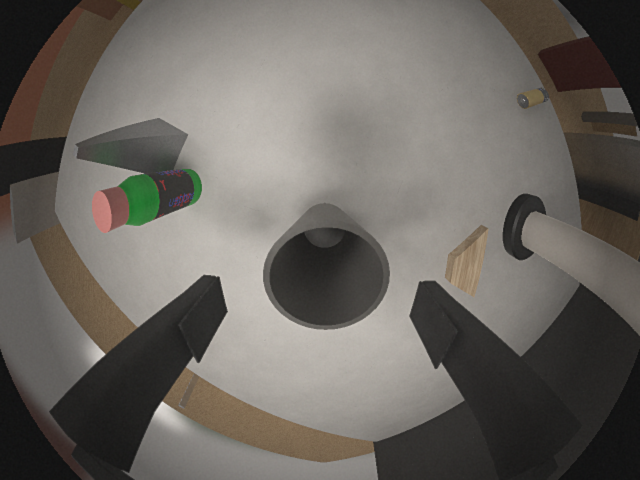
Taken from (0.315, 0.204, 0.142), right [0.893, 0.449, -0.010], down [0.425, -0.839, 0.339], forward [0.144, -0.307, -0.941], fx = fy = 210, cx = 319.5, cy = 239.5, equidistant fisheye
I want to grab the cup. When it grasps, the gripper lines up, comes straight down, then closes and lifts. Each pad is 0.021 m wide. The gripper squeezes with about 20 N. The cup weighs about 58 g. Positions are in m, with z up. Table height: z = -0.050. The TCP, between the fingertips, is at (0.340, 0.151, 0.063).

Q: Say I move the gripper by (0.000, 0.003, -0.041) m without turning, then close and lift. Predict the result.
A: It's held firmly, and lifts cleanly.

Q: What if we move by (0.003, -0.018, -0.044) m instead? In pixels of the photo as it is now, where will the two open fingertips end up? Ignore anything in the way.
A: (245, 279) and (378, 283)

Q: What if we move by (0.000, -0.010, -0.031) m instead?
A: (239, 278) and (387, 282)

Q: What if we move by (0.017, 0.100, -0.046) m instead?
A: (342, 127) and (474, 150)

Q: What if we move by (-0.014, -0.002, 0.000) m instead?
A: (200, 286) and (390, 294)

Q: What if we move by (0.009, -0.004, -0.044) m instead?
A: (259, 268) and (395, 271)

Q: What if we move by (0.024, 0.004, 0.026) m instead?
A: (258, 349) and (470, 337)

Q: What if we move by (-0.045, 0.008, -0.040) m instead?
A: (194, 221) and (337, 222)

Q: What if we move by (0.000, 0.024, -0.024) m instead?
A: (252, 238) and (421, 242)
